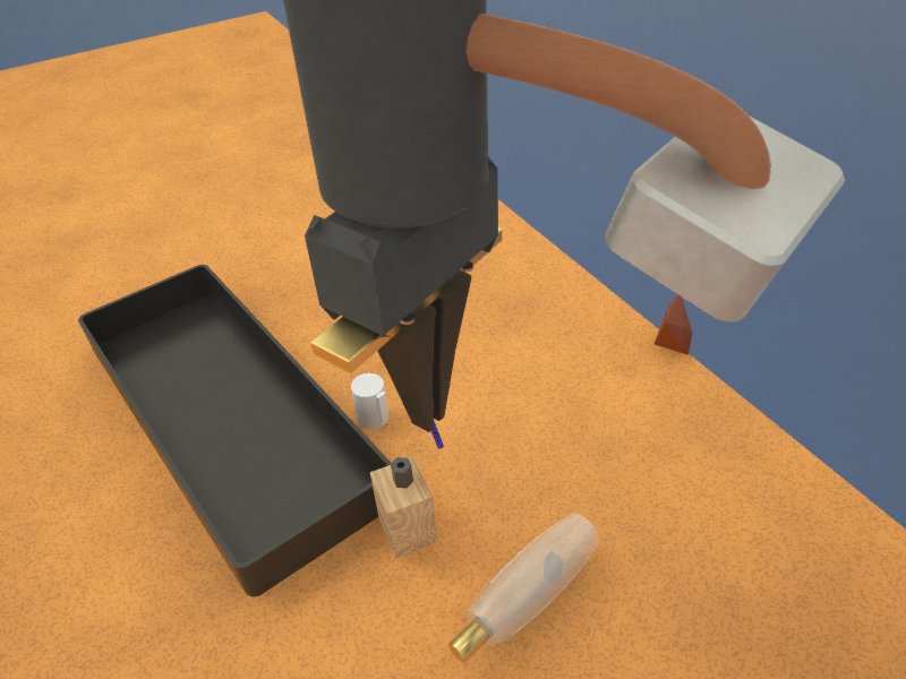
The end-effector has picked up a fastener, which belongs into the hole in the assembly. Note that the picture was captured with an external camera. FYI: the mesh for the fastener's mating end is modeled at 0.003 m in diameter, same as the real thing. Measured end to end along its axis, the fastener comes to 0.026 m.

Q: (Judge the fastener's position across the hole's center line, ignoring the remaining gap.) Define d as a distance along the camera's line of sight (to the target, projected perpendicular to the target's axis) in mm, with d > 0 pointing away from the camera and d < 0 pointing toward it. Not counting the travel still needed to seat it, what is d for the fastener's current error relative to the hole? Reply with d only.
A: -14.7

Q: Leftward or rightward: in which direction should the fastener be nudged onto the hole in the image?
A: Leftward

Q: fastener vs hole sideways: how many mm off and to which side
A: 19.0 mm, right

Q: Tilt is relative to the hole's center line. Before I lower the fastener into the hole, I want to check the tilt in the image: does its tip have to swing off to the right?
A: No
